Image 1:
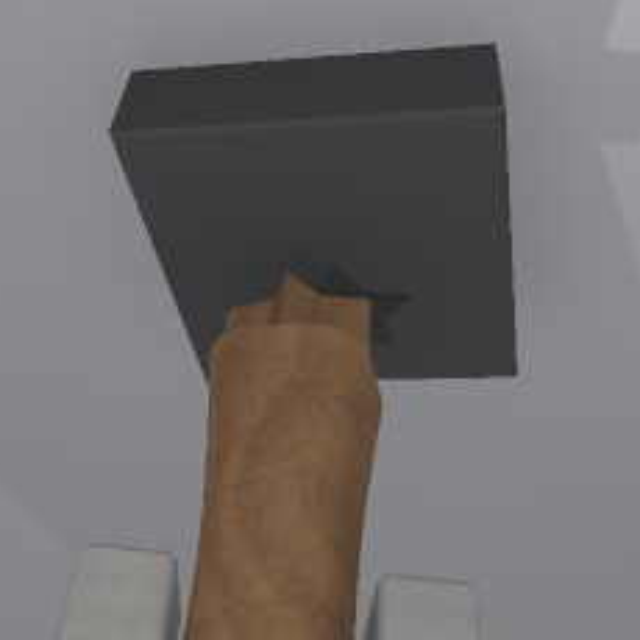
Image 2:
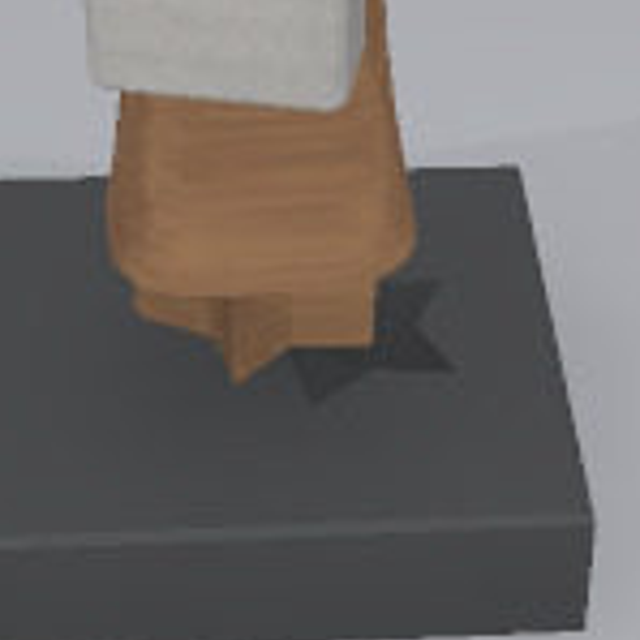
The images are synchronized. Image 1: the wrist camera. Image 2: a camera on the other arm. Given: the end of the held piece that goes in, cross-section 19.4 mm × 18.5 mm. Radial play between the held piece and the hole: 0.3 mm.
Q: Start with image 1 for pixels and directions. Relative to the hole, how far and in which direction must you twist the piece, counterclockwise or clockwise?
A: Twist it 3° clockwise.

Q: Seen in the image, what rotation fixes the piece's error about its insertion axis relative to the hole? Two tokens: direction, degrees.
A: clockwise 3

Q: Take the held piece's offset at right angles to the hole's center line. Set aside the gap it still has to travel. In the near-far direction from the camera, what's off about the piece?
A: It's too near the camera.

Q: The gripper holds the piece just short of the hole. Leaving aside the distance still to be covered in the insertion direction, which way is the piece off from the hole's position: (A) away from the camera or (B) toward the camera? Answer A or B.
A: B

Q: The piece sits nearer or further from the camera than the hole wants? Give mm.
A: Nearer, 6 mm.

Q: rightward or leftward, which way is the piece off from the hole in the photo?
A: leftward

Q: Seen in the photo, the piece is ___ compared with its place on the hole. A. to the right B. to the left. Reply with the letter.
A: B

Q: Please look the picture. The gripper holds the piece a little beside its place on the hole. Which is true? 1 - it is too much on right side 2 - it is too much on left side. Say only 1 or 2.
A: 2
